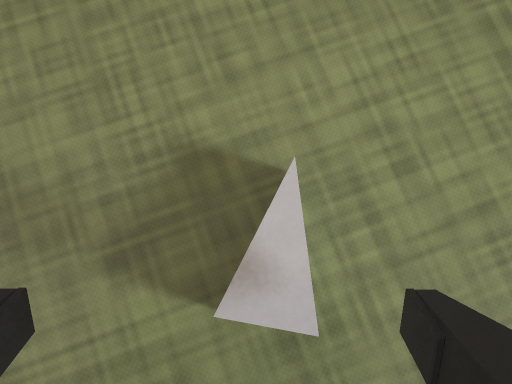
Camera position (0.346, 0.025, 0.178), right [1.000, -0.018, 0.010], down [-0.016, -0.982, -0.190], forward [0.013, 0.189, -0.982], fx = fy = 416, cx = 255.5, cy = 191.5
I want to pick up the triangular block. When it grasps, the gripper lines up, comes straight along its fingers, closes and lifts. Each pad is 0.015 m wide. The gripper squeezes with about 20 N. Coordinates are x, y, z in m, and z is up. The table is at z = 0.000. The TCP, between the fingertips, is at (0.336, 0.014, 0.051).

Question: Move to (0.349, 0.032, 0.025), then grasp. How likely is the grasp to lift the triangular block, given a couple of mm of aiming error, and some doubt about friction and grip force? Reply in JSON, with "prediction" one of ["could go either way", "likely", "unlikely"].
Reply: {"prediction": "could go either way"}

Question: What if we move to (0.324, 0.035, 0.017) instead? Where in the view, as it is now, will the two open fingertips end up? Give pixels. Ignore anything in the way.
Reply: (49, 246) and (334, 246)

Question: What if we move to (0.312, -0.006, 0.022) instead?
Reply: (0, 363) and (310, 363)
